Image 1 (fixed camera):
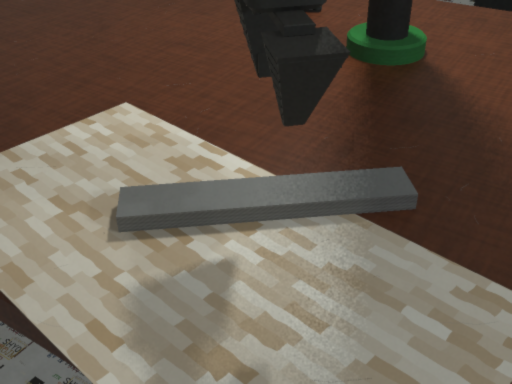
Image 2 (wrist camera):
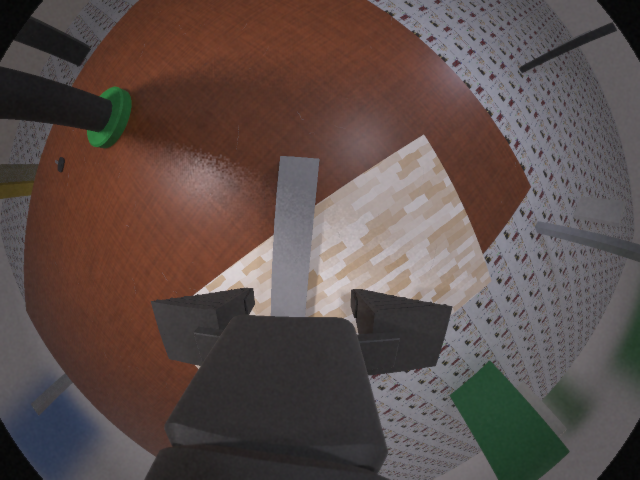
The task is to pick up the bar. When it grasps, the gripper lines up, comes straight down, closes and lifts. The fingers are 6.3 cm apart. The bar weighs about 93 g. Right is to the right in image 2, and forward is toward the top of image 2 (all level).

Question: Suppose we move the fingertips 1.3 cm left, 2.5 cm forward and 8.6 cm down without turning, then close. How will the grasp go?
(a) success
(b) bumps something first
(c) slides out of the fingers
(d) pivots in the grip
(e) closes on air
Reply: a

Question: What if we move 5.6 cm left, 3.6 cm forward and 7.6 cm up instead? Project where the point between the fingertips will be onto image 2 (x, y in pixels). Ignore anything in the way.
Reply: (133, 285)

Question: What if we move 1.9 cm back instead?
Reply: (302, 322)

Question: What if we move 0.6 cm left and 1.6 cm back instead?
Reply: (294, 318)

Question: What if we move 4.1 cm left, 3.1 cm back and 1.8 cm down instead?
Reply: (252, 321)

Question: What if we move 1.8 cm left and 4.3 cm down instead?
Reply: (283, 275)

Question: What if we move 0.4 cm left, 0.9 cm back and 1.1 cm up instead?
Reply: (295, 318)

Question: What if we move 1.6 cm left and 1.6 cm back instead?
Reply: (279, 318)

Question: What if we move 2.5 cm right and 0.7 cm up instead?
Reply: (341, 302)
